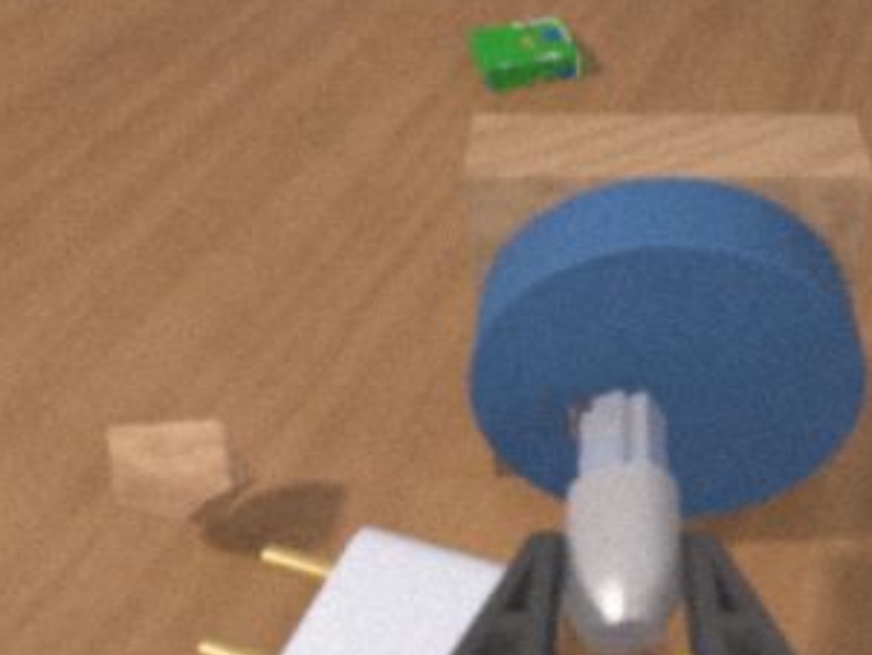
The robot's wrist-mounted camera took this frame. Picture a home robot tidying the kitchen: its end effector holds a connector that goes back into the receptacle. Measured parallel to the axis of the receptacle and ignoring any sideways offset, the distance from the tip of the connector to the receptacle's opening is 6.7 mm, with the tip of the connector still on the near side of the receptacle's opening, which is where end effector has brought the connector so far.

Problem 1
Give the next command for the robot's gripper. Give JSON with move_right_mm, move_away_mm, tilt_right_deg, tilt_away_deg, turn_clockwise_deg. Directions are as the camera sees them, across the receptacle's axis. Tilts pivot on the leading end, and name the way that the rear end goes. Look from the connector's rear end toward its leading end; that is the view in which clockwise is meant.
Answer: {"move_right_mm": -2.6, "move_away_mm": 9.6, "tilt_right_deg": 0, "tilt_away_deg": -1, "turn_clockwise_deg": 27}

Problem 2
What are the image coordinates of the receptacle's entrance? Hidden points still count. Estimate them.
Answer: (607, 422)

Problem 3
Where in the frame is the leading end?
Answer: (623, 414)

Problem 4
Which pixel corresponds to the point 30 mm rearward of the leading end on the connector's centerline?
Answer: (622, 577)

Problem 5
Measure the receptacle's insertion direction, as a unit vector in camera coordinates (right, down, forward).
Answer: [0.00, -0.60, 0.80]

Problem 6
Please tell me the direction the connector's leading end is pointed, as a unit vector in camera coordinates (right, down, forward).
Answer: [0.00, -0.62, 0.79]

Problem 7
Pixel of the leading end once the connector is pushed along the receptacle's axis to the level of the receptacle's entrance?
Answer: (623, 383)

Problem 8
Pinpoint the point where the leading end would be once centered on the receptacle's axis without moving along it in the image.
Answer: (606, 453)

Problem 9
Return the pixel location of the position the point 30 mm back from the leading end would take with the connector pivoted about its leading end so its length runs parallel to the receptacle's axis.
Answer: (623, 575)

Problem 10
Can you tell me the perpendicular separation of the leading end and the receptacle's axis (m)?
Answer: 0.0100 m
